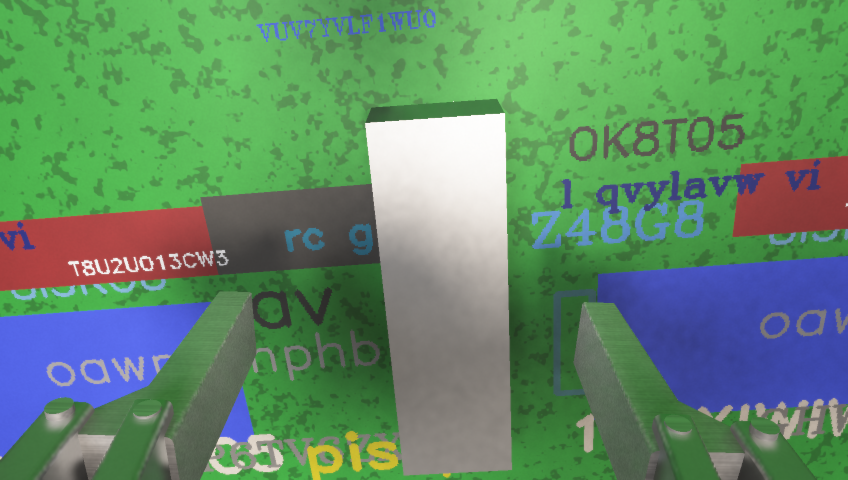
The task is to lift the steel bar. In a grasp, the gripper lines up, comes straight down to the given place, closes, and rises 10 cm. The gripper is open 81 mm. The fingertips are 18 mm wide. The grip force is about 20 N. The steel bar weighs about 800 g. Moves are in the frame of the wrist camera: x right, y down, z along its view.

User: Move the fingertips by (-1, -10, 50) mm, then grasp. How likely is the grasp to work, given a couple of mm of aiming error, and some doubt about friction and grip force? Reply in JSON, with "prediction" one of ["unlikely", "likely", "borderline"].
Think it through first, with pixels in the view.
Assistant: Open fingertips: (292, 273) and (537, 280)
Their height above the table: 7 mm
Way in: clear.
The fingers overlap it by 14 mm from their tips.
Width at the pads: 39 mm
Once gripped, the pads press on it about 5° from head-on.
Weight: about 800 g
Center of mass: (446, 301), 7 mm horizontally from the middle of where it's gripped
The pads can hold that.
Answer: {"prediction": "likely"}
